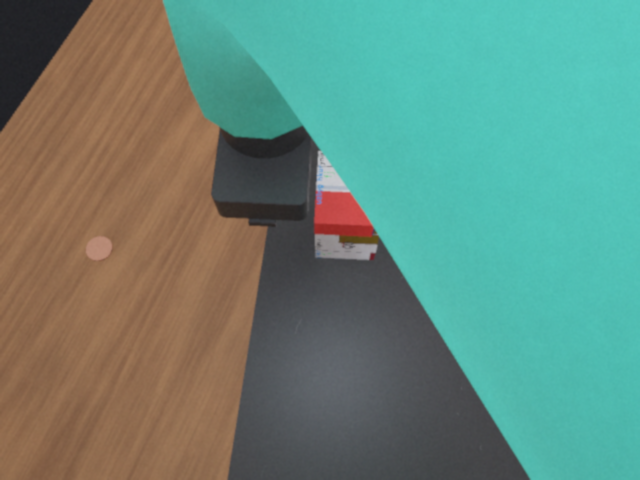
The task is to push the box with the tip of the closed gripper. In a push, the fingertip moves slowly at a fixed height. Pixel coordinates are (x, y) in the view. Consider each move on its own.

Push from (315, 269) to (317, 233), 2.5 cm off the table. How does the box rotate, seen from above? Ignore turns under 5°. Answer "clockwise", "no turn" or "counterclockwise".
clockwise

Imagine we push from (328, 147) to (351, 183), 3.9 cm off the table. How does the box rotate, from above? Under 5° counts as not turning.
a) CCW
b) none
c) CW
c

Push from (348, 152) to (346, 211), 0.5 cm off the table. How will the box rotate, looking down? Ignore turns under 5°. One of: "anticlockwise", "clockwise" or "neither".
neither

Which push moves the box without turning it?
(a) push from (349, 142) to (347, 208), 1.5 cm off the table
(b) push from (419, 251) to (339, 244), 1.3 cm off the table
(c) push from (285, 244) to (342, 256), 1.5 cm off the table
(a)
